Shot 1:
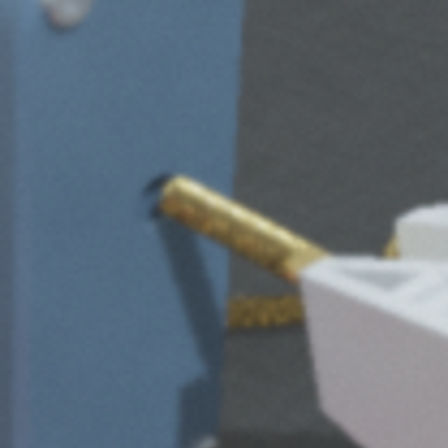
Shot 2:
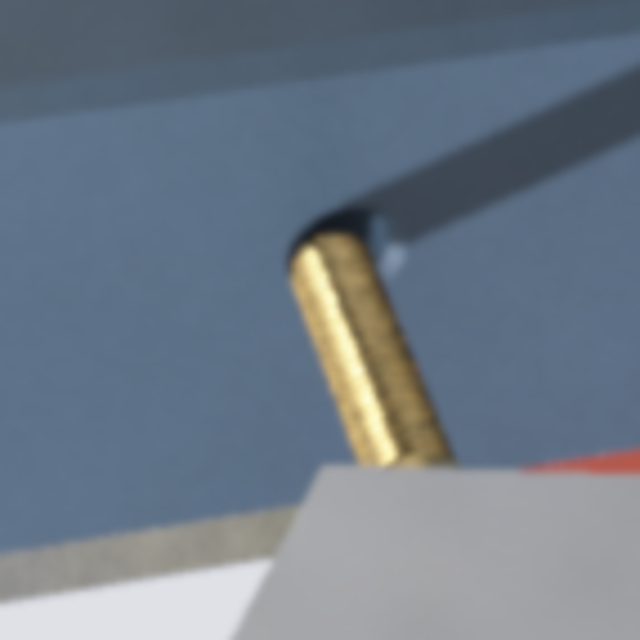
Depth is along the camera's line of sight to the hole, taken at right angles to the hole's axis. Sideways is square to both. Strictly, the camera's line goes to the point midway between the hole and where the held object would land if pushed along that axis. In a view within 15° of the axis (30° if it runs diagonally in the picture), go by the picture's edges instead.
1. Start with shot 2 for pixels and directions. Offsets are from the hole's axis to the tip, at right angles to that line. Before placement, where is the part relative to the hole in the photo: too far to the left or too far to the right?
It's too far to the left.

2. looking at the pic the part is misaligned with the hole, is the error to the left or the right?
to the left

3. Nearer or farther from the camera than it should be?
nearer

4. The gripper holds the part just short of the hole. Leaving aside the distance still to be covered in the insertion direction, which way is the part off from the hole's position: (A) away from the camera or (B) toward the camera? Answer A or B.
B
